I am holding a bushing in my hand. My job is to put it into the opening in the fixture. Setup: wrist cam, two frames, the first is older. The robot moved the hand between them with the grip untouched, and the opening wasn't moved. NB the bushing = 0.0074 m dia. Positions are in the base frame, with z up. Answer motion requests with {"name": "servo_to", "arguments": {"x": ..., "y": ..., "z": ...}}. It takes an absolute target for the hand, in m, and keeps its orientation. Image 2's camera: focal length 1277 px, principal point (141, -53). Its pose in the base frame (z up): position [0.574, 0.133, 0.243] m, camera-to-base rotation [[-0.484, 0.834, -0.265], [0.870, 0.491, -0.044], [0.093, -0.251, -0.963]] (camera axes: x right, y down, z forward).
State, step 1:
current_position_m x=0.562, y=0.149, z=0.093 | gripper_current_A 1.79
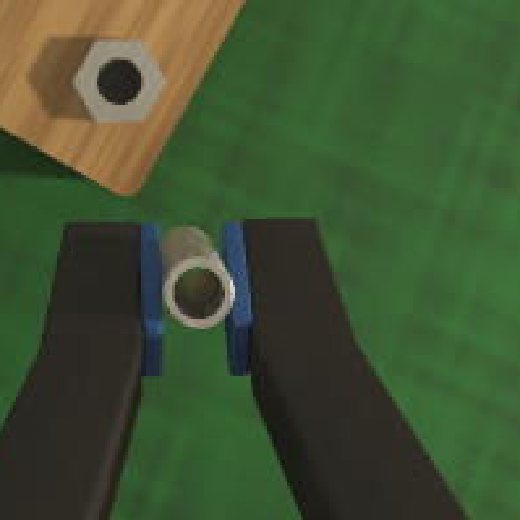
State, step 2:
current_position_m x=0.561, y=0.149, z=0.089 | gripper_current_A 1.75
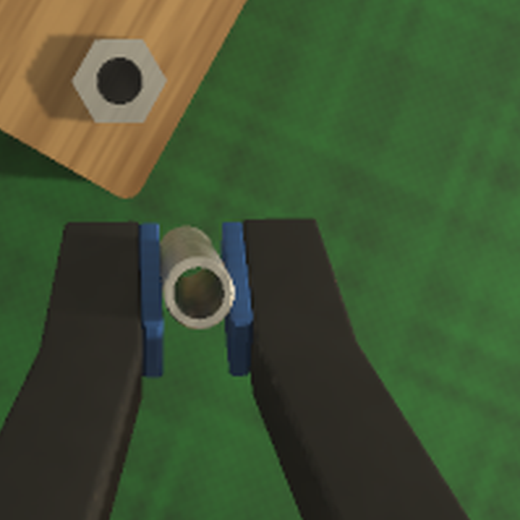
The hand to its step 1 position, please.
{"name": "servo_to", "arguments": {"x": 0.562, "y": 0.149, "z": 0.093}}

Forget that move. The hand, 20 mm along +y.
{"name": "servo_to", "arguments": {"x": 0.561, "y": 0.169, "z": 0.089}}

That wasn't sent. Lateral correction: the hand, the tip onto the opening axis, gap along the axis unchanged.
{"name": "servo_to", "arguments": {"x": 0.546, "y": 0.130, "z": 0.091}}
